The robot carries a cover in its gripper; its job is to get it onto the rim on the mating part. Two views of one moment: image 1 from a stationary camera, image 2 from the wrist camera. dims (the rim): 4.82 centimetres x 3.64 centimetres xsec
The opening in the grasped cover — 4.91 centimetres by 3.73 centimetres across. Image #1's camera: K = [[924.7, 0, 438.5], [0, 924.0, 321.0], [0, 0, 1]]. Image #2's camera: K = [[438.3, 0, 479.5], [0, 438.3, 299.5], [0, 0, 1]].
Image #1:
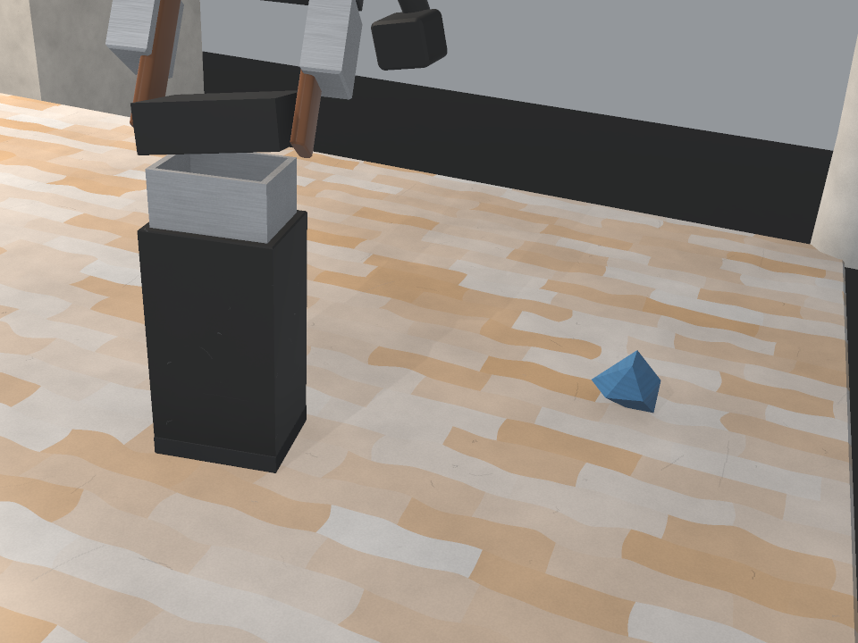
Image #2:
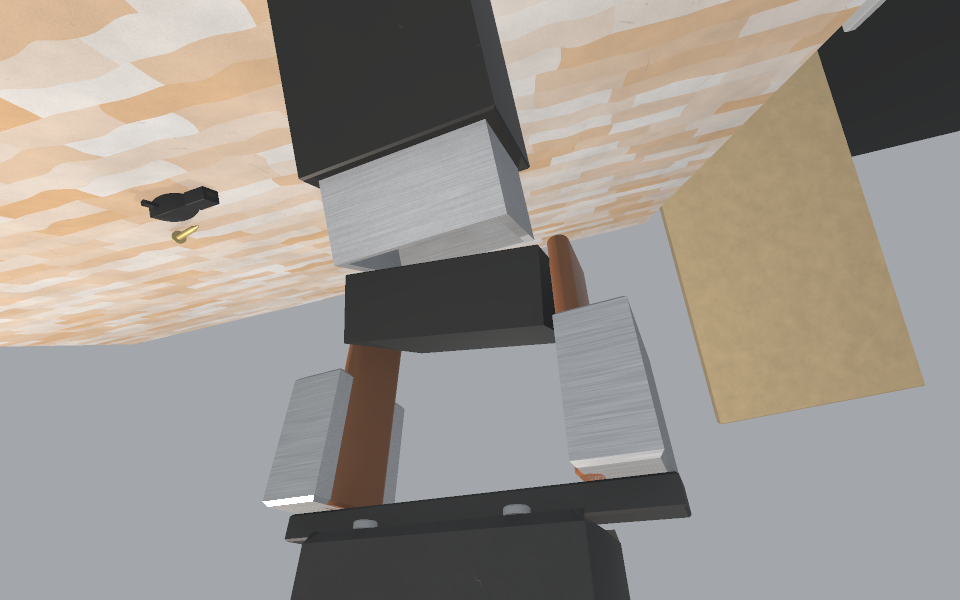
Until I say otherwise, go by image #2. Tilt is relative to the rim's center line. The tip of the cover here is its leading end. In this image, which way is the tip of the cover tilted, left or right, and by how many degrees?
Right, 10 degrees
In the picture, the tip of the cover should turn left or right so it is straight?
left
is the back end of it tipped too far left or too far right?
left
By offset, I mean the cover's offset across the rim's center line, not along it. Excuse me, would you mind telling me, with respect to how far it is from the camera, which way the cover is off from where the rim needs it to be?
Too far from the camera
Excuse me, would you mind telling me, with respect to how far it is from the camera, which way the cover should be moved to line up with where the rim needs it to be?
Nearer the camera
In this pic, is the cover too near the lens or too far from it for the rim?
Too far
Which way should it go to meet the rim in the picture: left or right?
Left
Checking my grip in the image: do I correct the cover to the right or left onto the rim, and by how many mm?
Left, 5 mm
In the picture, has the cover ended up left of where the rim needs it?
No
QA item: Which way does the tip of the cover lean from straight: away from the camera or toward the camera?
The tip leans 5° away from the camera.
